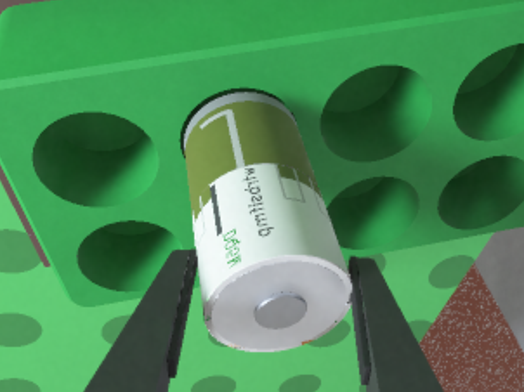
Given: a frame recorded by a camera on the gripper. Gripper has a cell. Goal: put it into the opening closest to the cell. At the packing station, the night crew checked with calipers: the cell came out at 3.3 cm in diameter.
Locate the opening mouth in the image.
[239, 139]
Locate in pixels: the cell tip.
[241, 141]
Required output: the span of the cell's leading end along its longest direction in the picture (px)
114
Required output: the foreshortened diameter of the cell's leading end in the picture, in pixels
91
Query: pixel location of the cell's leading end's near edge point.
[230, 93]
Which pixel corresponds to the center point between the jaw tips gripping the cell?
[273, 260]
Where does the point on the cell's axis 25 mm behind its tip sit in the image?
[254, 198]
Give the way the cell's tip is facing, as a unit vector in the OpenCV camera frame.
[-0.18, -0.67, 0.72]
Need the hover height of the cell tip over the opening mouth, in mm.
2
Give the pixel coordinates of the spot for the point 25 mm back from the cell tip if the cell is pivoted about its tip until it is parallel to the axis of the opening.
[254, 198]
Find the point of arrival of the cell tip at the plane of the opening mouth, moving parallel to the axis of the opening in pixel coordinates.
[240, 137]
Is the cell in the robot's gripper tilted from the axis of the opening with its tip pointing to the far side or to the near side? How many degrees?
0 degrees
